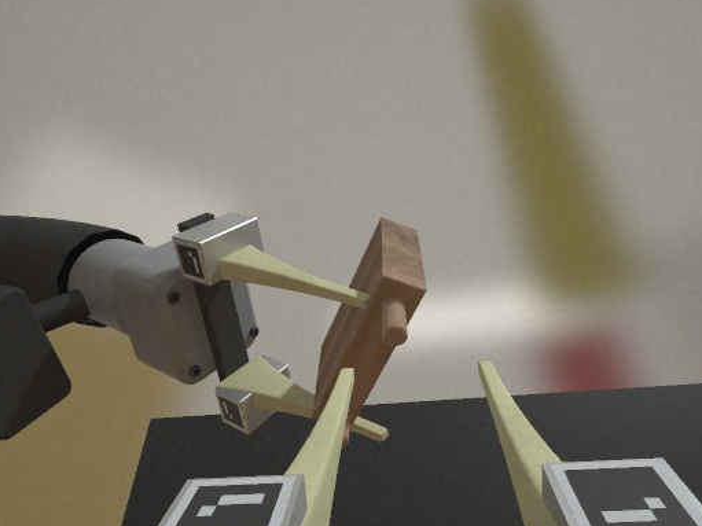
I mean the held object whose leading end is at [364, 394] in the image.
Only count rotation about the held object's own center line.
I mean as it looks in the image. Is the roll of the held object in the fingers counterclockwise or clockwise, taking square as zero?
clockwise
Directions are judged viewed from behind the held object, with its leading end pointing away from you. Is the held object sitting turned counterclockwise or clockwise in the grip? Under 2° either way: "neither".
counterclockwise
